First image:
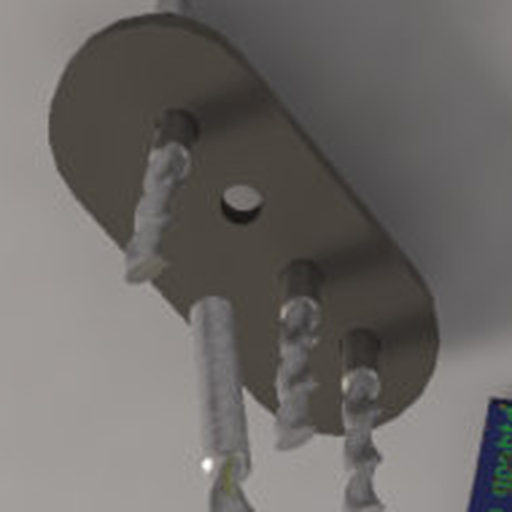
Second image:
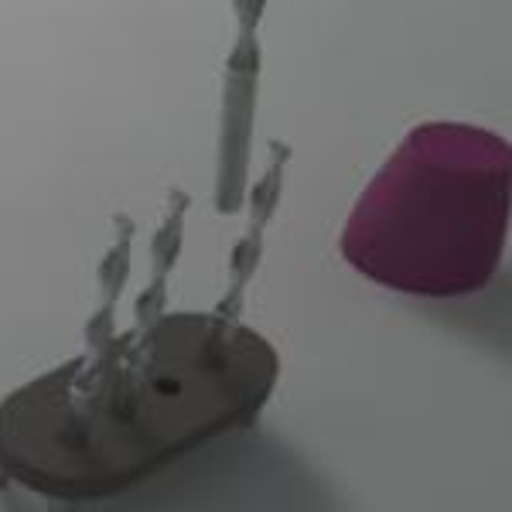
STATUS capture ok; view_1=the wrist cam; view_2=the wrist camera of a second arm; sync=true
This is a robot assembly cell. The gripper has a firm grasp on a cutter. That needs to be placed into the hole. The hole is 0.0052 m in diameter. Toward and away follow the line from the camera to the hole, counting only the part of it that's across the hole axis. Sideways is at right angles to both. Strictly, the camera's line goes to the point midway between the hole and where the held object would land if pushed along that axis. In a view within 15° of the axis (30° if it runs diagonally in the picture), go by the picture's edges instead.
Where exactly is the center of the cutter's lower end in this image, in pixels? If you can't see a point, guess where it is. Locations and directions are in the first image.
(211, 312)

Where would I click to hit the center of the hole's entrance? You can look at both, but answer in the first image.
(241, 205)

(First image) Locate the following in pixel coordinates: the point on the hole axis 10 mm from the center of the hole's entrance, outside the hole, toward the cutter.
(237, 235)

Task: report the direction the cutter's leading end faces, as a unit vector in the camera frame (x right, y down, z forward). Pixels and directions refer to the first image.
[-0.11, -0.69, 0.72]

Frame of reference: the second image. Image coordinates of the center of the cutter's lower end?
(228, 206)

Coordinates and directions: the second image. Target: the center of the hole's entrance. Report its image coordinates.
(166, 386)

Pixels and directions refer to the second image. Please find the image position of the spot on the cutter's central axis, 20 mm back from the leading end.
(238, 101)

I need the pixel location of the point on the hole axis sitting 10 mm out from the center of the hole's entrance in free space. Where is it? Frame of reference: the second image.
(179, 342)

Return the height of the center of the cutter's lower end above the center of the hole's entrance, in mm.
36.7

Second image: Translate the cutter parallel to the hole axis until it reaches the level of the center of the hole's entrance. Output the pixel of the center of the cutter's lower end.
(175, 381)

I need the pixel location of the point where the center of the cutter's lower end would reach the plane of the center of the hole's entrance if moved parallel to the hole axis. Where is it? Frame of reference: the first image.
(229, 191)

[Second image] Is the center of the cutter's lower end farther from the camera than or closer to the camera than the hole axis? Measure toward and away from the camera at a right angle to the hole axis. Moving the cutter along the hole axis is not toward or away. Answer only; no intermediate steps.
farther

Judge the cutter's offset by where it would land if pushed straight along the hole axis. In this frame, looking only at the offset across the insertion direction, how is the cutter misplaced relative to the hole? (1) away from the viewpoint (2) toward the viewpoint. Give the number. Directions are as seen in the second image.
1

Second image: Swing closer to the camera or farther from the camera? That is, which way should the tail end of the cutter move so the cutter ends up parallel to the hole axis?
farther

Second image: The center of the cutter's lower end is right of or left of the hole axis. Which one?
right

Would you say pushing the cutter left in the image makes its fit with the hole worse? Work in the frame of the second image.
No

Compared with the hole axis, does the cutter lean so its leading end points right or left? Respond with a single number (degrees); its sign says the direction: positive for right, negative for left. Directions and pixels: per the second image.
8.5

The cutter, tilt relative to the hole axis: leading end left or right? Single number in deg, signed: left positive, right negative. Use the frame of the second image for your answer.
-8.5

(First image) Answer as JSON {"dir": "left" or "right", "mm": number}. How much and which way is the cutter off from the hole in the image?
{"dir": "left", "mm": 1.7}

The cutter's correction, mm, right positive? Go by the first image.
1.7 mm

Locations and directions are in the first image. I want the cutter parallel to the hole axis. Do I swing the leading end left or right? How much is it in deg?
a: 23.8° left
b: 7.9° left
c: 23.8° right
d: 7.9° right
d

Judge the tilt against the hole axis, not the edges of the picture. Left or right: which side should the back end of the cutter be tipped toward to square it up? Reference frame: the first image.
Left
